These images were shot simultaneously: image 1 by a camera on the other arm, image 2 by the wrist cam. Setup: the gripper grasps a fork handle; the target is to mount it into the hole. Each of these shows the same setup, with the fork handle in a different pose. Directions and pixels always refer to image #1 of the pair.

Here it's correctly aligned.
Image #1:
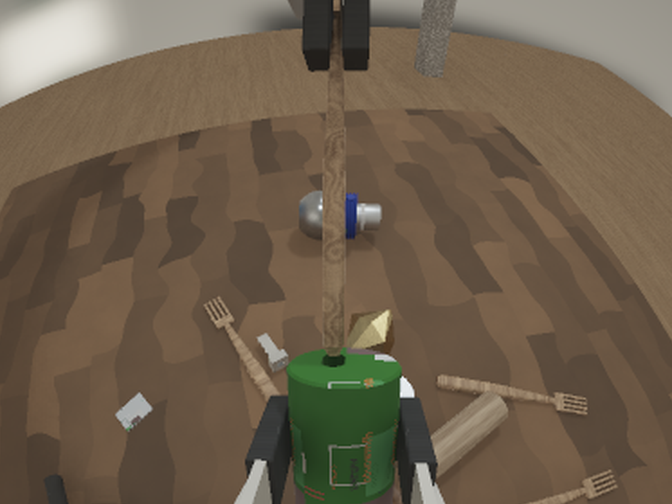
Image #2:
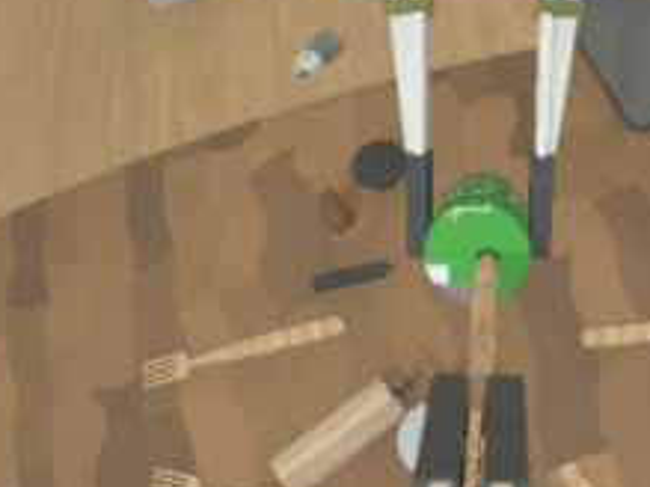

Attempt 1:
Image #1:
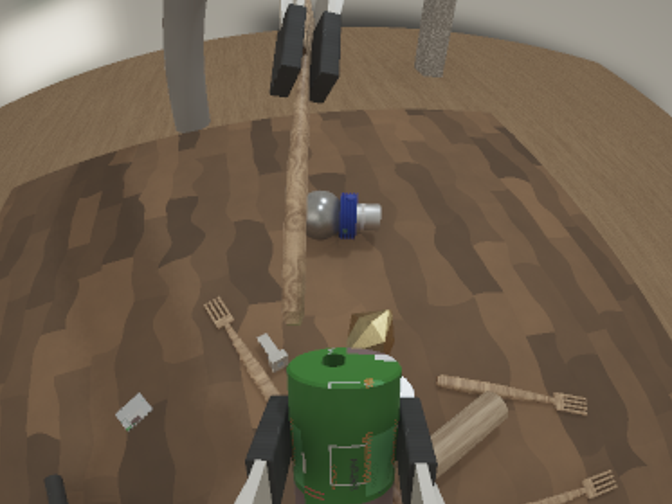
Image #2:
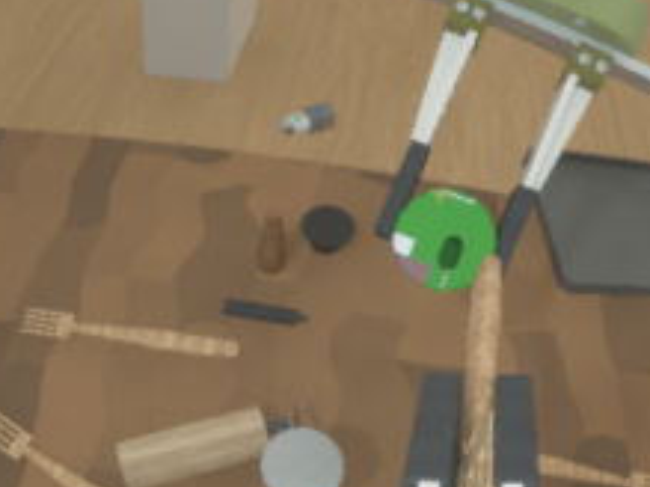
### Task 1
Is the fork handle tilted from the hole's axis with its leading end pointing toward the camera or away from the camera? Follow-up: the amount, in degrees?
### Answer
toward, 20 degrees
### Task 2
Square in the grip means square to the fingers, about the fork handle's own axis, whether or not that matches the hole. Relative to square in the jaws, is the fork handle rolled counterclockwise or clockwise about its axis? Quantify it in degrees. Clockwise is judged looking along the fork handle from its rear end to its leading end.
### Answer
clockwise, 24 degrees
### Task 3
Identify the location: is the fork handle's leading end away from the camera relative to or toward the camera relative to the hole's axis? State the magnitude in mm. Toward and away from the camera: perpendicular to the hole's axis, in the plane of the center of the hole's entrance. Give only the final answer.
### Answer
away, 2 mm
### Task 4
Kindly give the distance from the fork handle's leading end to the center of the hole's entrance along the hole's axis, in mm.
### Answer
13 mm
